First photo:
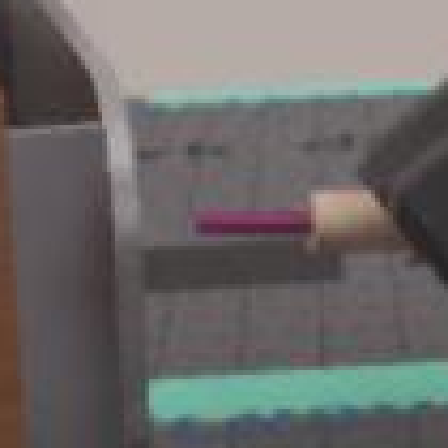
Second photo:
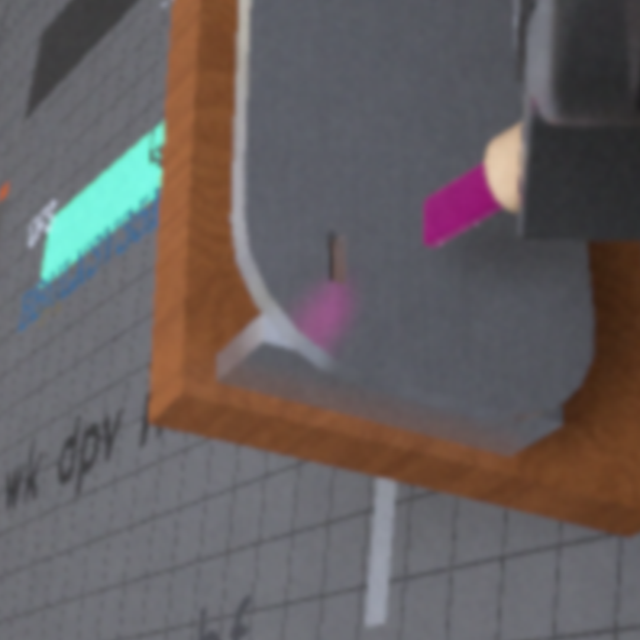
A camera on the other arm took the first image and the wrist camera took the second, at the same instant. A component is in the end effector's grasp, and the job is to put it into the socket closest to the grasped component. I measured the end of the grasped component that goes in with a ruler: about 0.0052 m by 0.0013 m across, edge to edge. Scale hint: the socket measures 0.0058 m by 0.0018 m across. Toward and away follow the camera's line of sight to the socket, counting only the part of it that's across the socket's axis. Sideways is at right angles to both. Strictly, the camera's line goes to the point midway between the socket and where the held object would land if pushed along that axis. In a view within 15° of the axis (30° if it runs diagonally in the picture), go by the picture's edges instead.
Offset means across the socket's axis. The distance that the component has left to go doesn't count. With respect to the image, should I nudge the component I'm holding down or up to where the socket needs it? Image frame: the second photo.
up

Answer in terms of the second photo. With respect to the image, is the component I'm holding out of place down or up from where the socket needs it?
down

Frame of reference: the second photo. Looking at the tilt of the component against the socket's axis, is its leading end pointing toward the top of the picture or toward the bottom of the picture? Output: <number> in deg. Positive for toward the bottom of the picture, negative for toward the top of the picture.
-6

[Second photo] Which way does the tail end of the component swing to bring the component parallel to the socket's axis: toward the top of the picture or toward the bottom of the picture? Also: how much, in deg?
Up, 6°

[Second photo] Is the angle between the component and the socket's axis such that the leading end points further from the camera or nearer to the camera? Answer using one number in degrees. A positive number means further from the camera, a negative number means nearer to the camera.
0

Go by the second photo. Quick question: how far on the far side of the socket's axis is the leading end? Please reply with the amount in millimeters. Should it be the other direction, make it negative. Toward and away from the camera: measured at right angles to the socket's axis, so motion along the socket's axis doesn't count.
5

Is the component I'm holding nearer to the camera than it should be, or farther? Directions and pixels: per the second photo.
It's farther than it should be.

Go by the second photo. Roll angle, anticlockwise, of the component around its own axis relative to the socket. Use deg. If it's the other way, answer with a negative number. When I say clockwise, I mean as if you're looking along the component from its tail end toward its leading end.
0

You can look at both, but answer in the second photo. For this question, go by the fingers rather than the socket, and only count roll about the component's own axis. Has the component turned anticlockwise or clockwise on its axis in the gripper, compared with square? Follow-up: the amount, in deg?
0°
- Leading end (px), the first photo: [194, 223]
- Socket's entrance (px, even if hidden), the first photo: [121, 175]
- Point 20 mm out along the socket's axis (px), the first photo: [326, 155]
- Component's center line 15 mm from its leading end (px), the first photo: [346, 222]
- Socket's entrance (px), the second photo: [337, 256]
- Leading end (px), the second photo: [429, 223]
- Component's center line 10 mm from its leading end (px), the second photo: [500, 180]
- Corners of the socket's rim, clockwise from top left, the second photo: [328, 228], [345, 233], [345, 285], [329, 280]
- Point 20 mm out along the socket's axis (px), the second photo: [460, 150]
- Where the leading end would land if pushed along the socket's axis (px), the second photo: [388, 257]
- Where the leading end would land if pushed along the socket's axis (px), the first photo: [123, 230]

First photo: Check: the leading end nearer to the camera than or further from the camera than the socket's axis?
Further

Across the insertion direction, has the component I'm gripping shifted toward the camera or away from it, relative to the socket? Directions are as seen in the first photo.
It has shifted away from the camera.
